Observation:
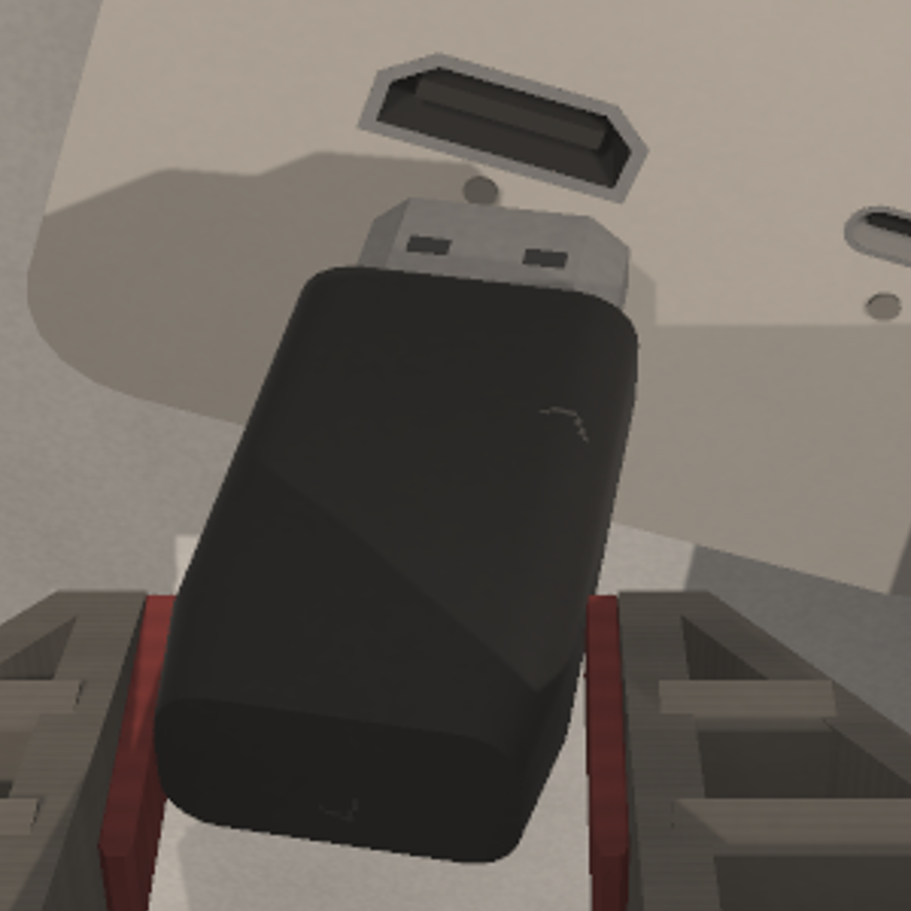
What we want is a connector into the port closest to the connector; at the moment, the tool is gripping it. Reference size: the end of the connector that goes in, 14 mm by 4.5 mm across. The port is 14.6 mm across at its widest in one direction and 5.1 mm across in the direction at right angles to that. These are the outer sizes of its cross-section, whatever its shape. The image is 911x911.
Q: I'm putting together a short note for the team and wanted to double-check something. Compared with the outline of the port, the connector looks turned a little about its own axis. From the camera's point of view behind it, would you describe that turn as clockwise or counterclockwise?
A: Counterclockwise

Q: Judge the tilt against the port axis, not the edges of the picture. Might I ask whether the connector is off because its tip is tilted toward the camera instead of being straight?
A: No

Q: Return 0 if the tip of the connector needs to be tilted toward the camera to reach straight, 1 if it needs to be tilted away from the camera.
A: 0

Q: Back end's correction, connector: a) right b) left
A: a
